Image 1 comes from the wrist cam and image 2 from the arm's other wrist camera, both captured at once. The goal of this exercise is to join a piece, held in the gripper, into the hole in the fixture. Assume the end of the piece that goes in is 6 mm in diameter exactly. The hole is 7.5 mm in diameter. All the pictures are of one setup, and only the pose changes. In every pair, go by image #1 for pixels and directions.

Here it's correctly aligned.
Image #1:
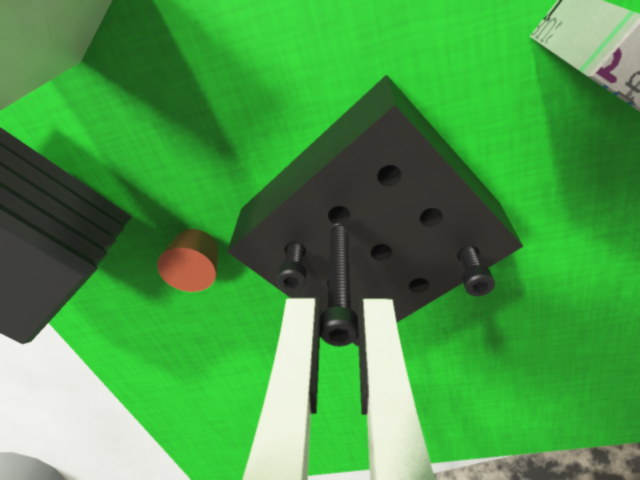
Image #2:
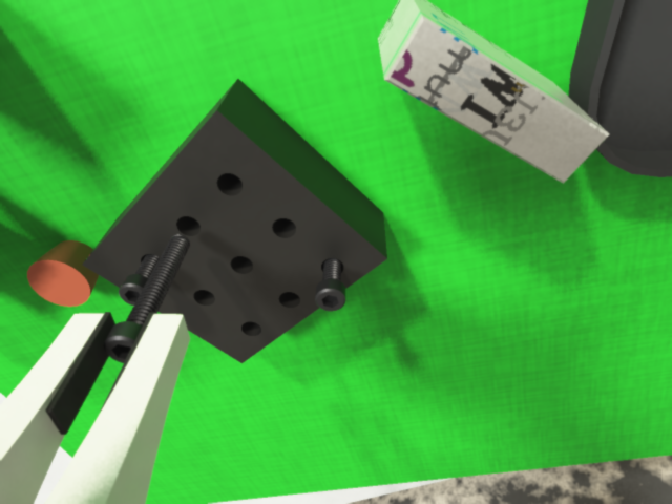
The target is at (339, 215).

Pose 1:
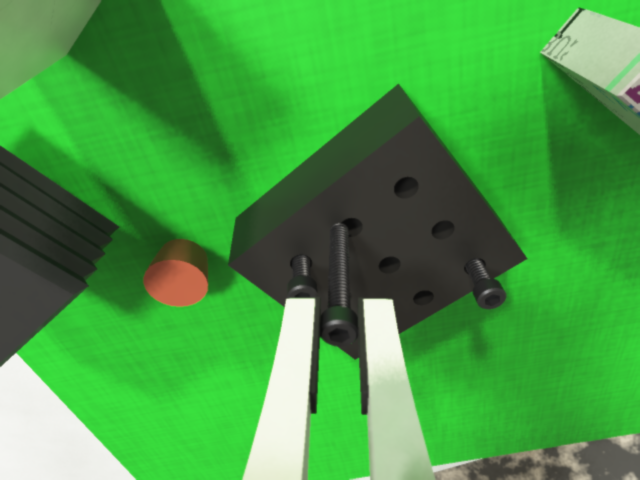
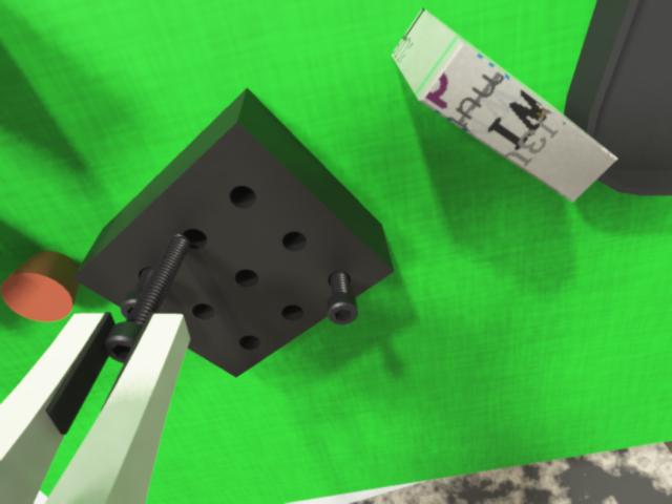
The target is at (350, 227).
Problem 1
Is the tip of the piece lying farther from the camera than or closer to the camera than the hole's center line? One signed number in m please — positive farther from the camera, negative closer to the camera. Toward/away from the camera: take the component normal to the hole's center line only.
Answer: -0.0007

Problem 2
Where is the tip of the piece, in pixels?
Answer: (339, 230)

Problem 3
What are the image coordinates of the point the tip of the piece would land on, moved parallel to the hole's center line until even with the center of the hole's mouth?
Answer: (338, 227)

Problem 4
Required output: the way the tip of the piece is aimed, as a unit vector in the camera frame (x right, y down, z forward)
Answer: [0.04, -0.60, 0.80]

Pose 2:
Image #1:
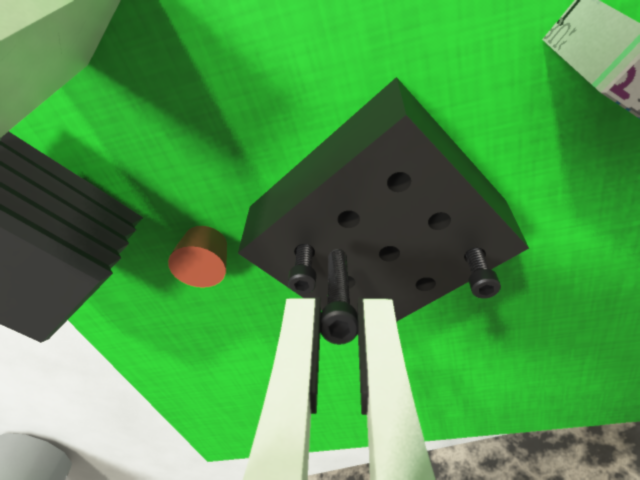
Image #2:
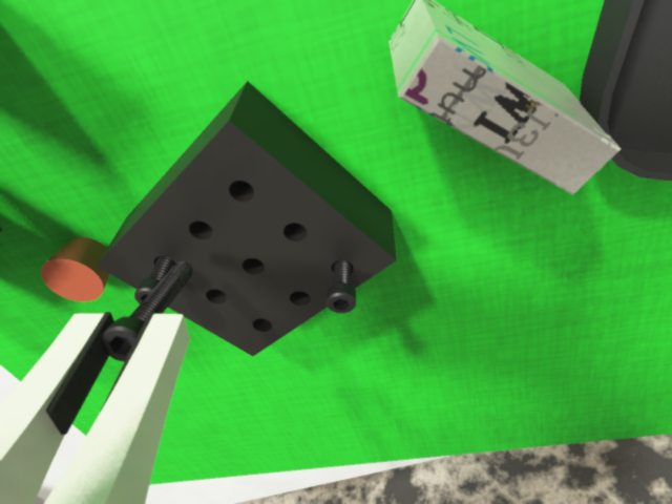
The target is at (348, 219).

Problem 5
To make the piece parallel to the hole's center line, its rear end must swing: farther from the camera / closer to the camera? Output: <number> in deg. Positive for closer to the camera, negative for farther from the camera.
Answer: -19

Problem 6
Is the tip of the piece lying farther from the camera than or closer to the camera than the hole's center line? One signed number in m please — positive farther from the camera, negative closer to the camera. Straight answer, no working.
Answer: 0.0063

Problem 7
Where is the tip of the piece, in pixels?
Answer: (337, 256)

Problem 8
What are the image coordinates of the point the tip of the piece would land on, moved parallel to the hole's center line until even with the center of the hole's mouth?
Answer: (337, 234)

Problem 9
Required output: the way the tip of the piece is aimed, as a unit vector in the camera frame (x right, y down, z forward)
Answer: [0.03, -0.36, 0.93]

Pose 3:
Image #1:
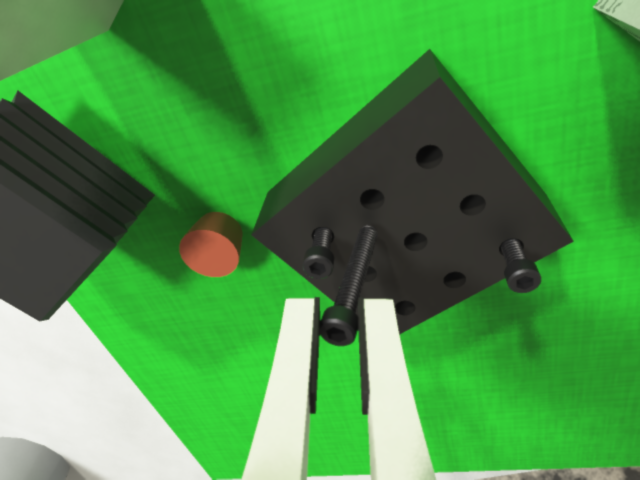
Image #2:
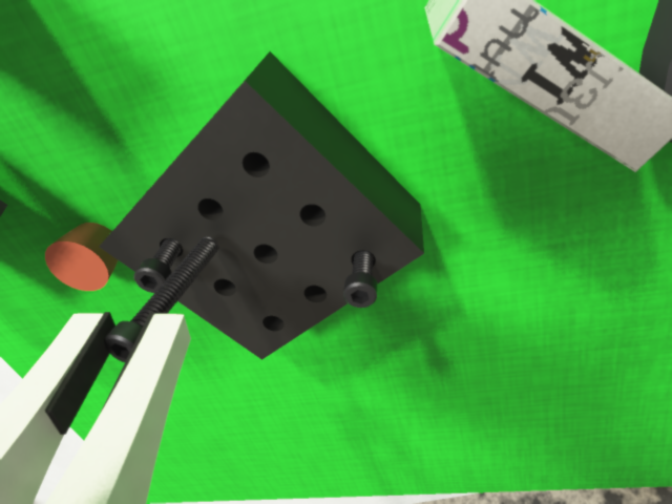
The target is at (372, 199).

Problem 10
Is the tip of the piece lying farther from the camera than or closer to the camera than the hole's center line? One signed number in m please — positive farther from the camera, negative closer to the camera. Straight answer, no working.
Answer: 0.0096

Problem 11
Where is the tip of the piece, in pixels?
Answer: (368, 232)

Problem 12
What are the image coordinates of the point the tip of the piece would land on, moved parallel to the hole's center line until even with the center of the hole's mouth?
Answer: (368, 225)

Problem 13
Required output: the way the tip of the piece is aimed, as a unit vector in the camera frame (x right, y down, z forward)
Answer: [0.26, -0.58, 0.77]

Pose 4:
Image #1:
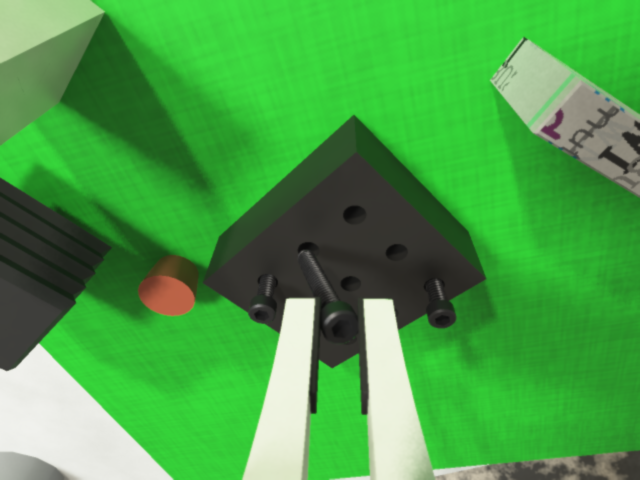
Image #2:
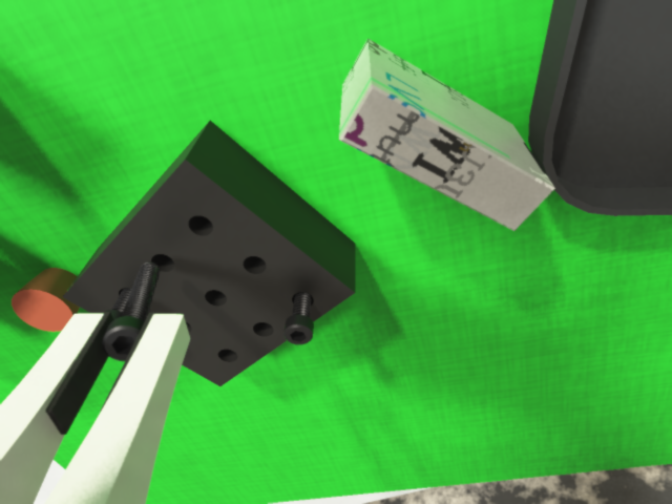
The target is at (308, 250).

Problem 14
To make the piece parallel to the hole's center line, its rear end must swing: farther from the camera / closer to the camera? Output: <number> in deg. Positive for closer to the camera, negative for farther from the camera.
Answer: -17

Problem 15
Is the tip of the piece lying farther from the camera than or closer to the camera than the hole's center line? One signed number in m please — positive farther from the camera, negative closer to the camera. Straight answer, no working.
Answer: -0.0040

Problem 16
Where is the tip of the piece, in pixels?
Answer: (306, 257)

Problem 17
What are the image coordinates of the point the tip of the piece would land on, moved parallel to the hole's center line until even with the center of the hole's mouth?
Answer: (307, 241)

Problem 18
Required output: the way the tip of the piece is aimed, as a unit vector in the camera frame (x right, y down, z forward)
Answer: [-0.22, -0.35, 0.91]

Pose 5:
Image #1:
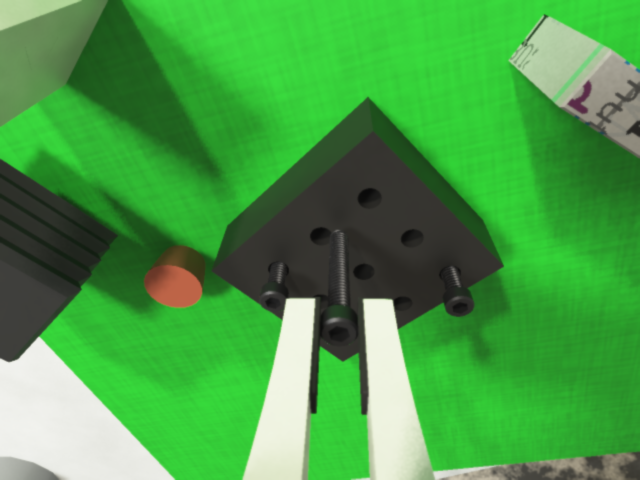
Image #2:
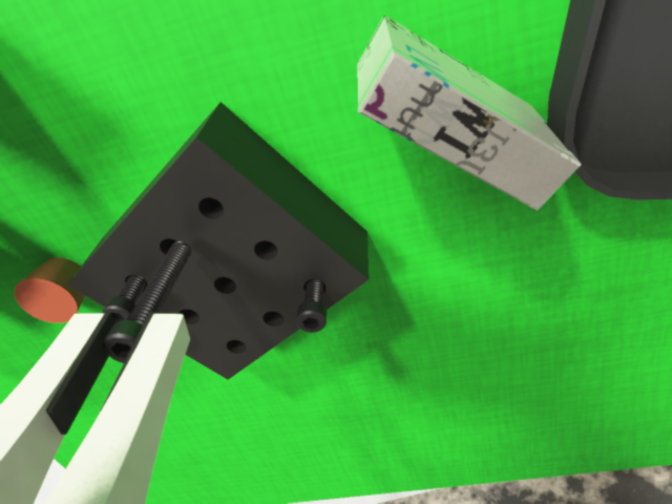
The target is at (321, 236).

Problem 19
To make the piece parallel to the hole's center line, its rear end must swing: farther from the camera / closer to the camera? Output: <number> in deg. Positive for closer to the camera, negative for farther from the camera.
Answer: -4

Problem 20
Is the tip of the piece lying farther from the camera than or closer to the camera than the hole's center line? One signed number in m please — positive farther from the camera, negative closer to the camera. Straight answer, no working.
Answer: -0.0040

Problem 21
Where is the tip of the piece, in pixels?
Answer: (339, 237)

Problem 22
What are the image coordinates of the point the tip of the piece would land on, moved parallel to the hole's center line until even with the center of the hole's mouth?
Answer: (339, 227)

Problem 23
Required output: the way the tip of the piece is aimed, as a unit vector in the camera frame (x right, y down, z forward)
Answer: [0.04, -0.54, 0.84]
